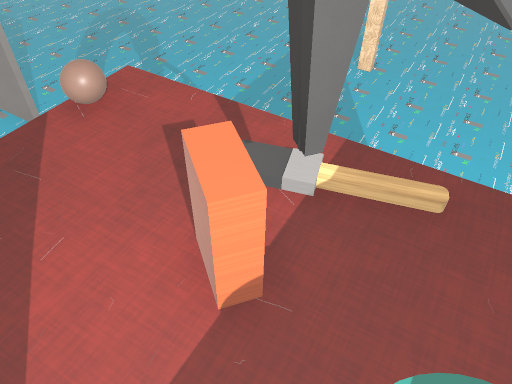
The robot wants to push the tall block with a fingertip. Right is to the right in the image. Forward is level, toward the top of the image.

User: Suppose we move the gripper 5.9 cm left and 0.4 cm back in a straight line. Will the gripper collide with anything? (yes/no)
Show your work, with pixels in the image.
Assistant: Path of the gripper's tip: [307, 148] to [199, 151]
Height above the table: 8.7 cm to 8.7 cm
After 3.1 cm, a finger hits the tall block at [239, 138].
Answer: yes
